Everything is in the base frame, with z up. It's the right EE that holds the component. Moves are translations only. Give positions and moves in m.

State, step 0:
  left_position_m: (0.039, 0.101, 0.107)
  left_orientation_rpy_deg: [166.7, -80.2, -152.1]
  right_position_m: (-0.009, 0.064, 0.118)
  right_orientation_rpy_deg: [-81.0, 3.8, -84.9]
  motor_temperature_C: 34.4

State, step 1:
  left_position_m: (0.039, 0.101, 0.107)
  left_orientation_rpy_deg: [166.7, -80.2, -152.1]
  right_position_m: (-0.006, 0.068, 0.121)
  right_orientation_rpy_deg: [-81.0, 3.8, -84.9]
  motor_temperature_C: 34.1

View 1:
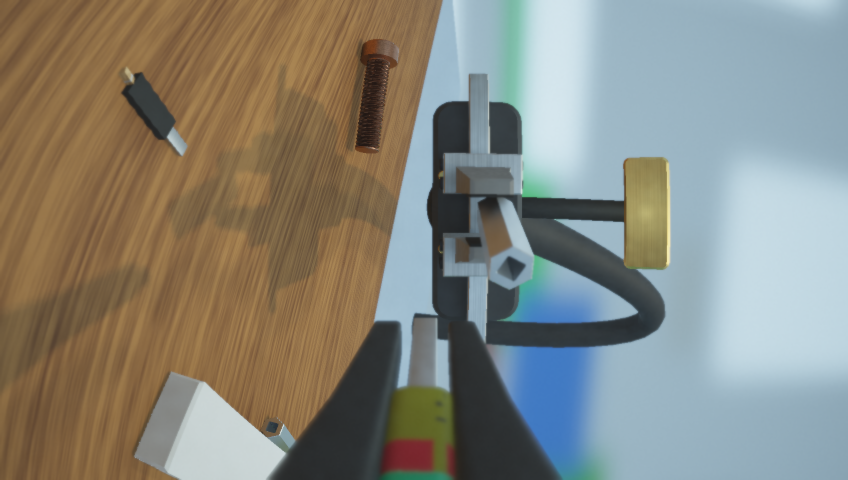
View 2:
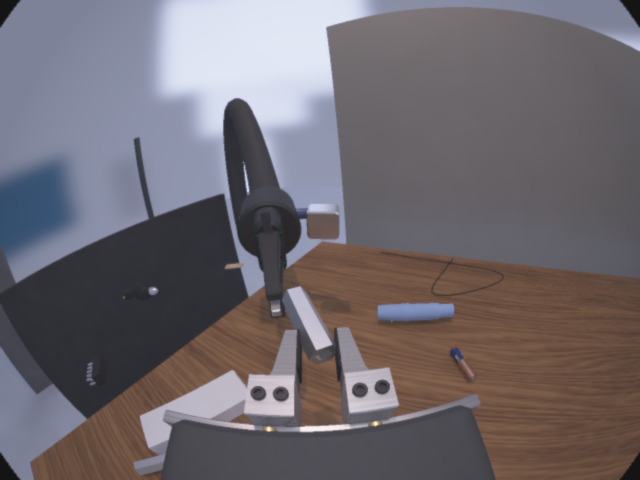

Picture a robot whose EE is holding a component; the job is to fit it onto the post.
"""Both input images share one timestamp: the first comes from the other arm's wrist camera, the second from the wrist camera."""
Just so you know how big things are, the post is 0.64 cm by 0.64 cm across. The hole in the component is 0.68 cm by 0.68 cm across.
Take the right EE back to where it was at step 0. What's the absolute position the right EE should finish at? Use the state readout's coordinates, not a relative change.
(-0.009, 0.064, 0.118)
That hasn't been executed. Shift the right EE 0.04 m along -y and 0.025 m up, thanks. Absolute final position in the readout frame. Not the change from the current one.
(-0.006, 0.028, 0.146)
